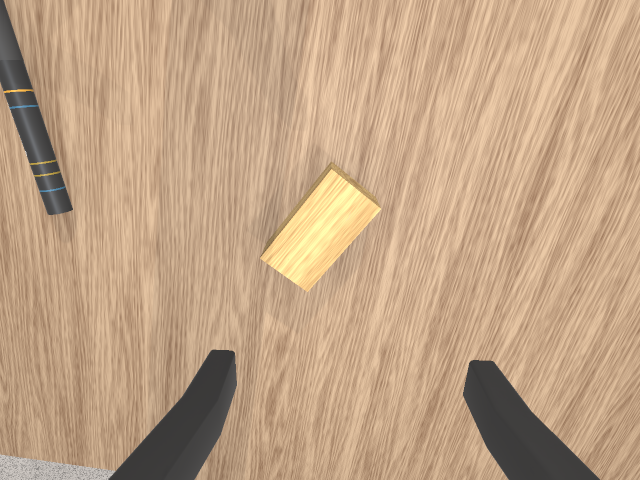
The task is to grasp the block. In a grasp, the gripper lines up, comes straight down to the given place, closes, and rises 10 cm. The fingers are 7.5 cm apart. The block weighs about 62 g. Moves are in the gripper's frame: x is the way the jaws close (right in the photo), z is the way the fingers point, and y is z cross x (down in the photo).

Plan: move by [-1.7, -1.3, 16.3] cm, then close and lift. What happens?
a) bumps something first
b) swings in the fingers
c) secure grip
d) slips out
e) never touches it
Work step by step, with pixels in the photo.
Open fingertips: [264, 201] and [368, 205]
Their height above the table: 0.6 cm
Way in: a finger hits the block at [375, 204].
Answer: a
